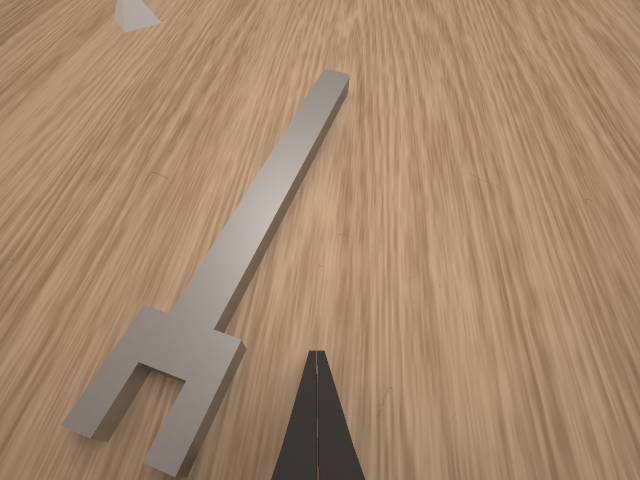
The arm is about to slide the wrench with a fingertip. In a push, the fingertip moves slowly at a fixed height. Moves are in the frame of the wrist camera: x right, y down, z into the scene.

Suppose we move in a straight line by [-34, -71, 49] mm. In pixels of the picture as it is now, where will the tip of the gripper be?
[248, 181]

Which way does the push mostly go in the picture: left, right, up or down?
up

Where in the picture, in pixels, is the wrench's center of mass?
[260, 214]

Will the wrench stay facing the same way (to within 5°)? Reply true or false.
true
